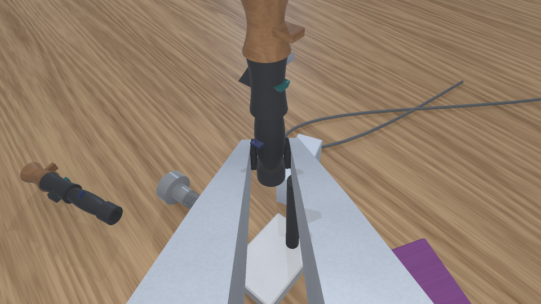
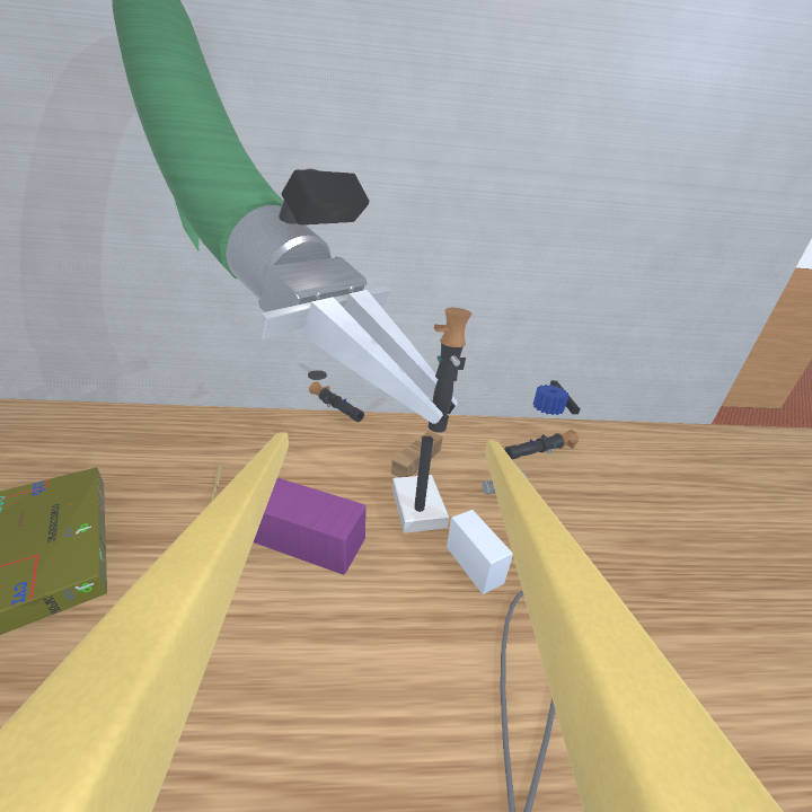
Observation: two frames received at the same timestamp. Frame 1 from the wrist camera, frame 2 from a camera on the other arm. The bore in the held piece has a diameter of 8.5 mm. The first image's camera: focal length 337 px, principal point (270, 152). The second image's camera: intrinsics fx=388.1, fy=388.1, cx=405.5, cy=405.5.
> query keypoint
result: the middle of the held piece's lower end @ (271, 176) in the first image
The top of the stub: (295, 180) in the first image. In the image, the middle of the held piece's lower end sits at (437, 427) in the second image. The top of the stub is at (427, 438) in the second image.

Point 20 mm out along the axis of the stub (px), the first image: (296, 152)
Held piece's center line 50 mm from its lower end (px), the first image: (267, 85)
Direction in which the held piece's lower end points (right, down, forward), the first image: [0.03, 0.70, 0.72]
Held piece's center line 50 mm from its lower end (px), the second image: (448, 362)
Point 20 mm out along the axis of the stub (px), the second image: (430, 414)
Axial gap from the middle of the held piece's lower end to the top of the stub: 4.1 mm
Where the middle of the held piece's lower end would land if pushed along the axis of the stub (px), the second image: (436, 432)
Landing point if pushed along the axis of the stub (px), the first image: (271, 181)
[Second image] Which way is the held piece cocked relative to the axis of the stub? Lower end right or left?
Left
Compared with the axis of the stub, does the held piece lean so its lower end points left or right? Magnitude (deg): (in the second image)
Left, 2°
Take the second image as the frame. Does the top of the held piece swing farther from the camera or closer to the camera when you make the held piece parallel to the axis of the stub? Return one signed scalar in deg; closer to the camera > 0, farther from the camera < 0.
-1
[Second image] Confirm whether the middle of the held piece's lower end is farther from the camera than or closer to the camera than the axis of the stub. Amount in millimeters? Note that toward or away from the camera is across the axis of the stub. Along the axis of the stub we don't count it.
Farther, 9.9 mm
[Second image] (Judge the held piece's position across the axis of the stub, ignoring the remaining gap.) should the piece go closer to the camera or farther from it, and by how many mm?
closer to the camera, 9.9 mm
